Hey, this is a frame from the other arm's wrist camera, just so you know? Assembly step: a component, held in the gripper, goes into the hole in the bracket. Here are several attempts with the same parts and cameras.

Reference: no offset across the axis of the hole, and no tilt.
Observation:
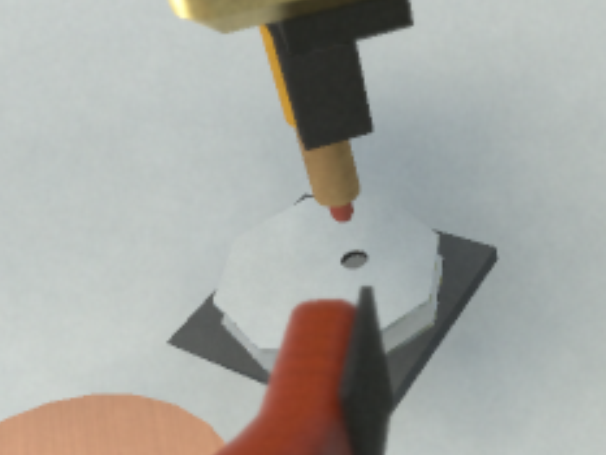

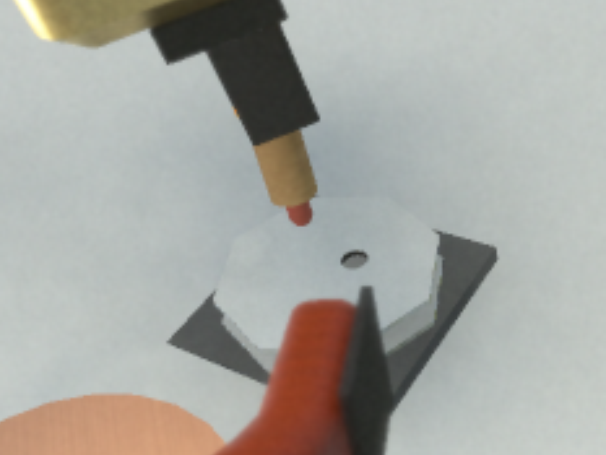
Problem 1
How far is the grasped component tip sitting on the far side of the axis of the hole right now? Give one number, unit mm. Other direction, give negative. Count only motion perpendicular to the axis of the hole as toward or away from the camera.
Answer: -0.8
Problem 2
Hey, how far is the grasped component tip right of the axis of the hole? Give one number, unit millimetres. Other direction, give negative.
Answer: -9.7
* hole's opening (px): [354, 259]
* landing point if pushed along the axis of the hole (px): [317, 271]
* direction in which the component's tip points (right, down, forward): [0.13, 0.78, 0.62]
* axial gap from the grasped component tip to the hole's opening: 17.1 mm

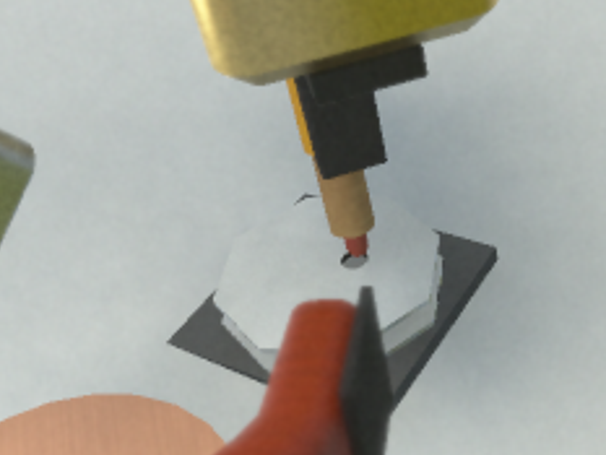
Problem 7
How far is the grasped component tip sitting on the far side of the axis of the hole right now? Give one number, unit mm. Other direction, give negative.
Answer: 0.1
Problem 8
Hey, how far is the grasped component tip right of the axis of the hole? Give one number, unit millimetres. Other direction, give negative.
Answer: 1.5
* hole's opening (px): [354, 259]
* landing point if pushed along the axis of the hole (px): [360, 257]
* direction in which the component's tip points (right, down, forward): [0.11, 0.80, 0.59]
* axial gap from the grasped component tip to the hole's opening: 1.9 mm

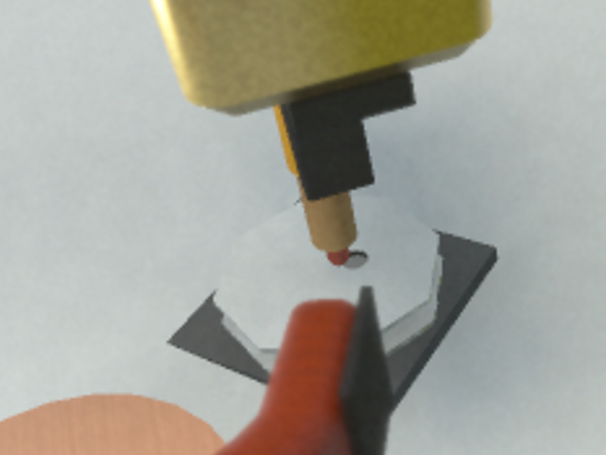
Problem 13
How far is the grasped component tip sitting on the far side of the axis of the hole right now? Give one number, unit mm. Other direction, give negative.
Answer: -3.2
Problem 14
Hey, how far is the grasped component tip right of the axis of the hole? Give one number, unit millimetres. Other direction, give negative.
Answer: -3.7
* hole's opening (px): [354, 259]
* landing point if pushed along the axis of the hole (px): [342, 271]
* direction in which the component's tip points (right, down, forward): [0.04, 0.71, 0.71]
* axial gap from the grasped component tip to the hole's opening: 3.9 mm

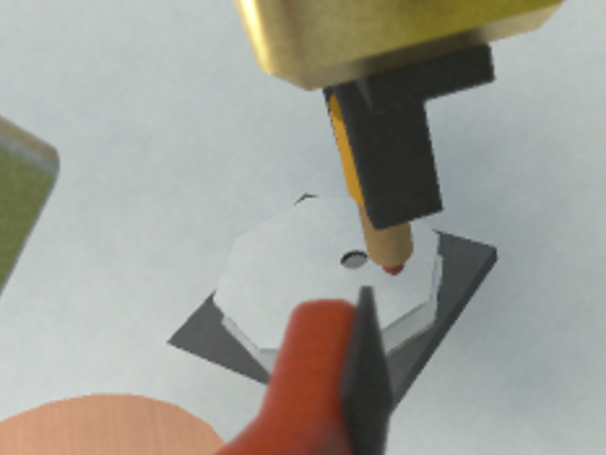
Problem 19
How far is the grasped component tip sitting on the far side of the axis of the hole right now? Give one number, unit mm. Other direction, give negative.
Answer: -8.2
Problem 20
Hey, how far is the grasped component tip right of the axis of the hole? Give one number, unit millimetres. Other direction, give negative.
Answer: 9.2
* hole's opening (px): [354, 259]
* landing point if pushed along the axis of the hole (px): [394, 272]
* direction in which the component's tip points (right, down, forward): [0.02, 0.59, 0.80]
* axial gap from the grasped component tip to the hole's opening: 1.3 mm

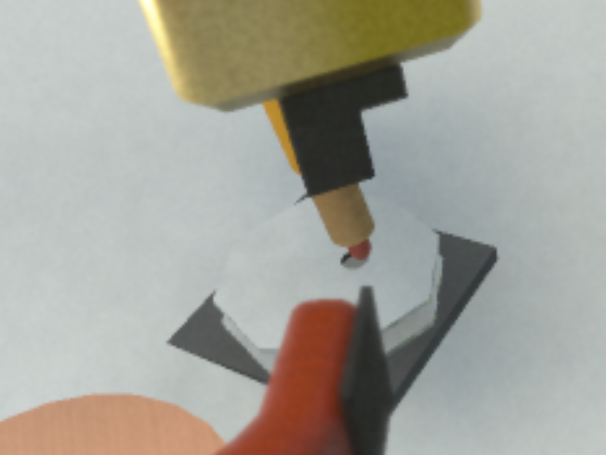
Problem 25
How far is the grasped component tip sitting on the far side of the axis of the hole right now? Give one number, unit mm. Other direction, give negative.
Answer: -3.5
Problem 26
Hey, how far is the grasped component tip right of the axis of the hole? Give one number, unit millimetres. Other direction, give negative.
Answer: 2.3
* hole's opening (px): [354, 259]
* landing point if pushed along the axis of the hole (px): [365, 266]
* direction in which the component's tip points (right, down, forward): [0.21, 0.68, 0.70]
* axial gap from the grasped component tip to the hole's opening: 4.3 mm

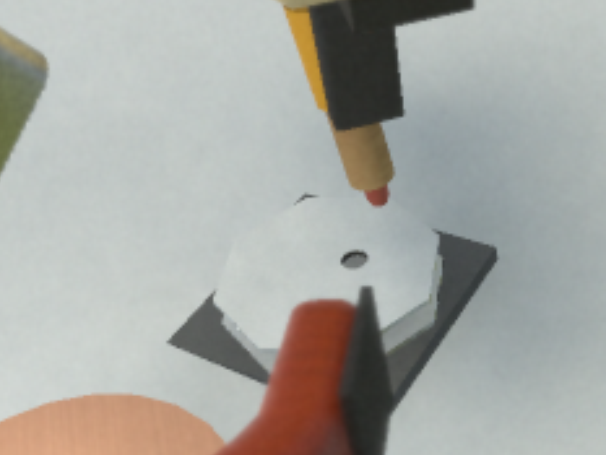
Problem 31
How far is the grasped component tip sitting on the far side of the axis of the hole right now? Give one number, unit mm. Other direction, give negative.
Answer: 1.2
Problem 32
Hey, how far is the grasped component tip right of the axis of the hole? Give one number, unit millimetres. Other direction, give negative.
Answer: 9.5
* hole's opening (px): [354, 259]
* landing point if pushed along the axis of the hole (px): [390, 248]
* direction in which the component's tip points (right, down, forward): [0.15, 0.70, 0.70]
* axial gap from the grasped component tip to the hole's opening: 15.9 mm

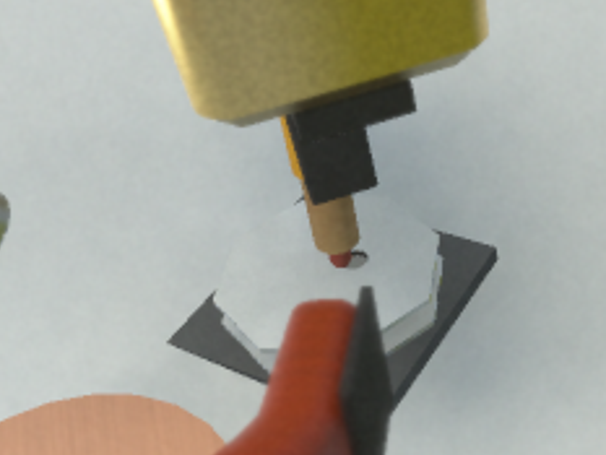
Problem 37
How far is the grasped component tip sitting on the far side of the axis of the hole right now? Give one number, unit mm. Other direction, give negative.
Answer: -0.4
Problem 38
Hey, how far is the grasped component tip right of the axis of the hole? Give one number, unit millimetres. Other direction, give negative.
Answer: -3.3
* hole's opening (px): [354, 259]
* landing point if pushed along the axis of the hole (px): [342, 263]
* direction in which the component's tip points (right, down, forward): [0.03, 0.71, 0.70]
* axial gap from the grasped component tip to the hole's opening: 0.2 mm
